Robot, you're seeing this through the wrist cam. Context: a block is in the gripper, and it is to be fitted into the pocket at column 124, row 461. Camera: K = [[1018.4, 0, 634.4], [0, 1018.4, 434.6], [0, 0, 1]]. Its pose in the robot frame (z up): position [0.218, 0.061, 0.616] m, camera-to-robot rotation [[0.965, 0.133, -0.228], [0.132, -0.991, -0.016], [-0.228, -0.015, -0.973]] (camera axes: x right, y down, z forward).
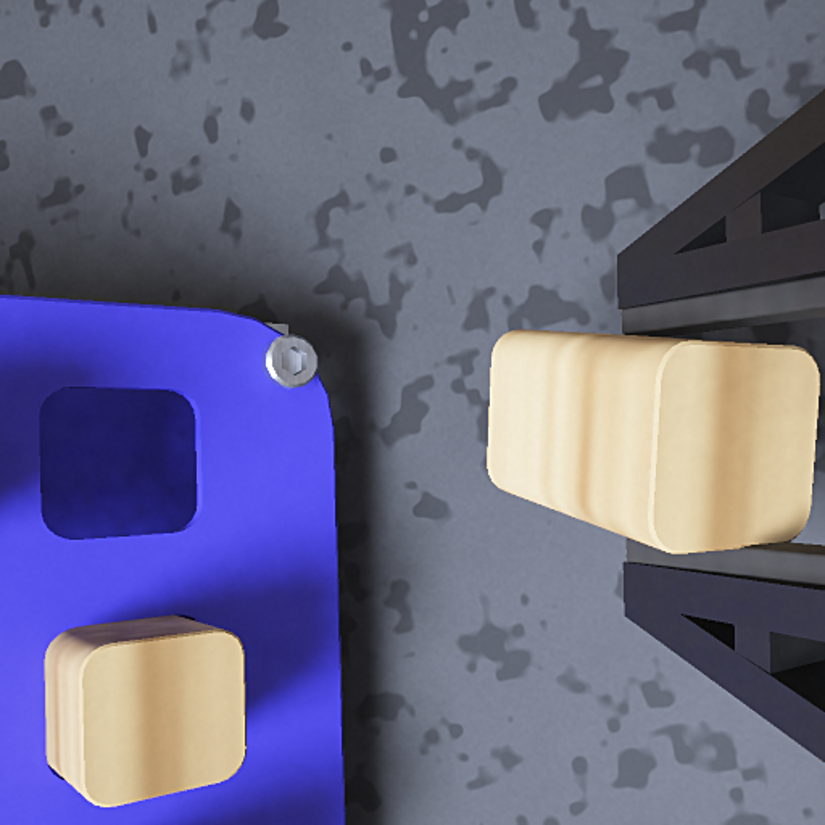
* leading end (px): x=561, y=411
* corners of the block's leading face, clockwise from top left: x=491, y=327, x=632, y=334, x=624, y=487, x=484, y=493
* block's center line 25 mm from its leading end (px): x=731, y=445
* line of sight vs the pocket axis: 15°
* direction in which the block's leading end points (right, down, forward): [-0.54, -0.12, 0.84]
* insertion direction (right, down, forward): [-0.66, 0.04, 0.75]
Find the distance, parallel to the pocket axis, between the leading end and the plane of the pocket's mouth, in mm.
Unclear from nearly end-on: about 29 to 42 mm. A side view would settle it.
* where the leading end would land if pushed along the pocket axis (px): x=369, y=429
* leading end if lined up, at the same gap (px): x=269, y=451
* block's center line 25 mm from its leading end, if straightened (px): x=770, y=391
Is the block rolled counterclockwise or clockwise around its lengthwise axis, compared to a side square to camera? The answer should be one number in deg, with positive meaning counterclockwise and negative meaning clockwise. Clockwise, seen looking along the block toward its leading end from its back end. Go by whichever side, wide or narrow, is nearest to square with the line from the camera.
10
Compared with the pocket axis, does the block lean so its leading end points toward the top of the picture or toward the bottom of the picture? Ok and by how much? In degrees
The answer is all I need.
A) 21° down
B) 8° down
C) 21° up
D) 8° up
D
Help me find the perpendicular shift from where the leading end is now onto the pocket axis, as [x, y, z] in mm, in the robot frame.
[-14.9, -5.7, 21.8]
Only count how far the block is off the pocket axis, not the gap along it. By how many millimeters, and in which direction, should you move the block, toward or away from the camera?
27 mm toward the camera
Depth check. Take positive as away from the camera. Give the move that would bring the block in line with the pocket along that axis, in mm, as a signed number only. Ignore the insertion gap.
-27
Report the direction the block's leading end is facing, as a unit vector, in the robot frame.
[-0.72, 0.03, -0.69]
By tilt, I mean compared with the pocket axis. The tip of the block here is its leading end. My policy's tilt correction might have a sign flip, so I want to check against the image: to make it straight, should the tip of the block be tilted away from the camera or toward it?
The tip should be tilted toward the camera.
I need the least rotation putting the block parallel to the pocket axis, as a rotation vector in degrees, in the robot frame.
[-7, 7, 7]
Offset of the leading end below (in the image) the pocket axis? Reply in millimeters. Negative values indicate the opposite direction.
-1
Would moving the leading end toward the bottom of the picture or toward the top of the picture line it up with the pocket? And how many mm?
down, 1 mm
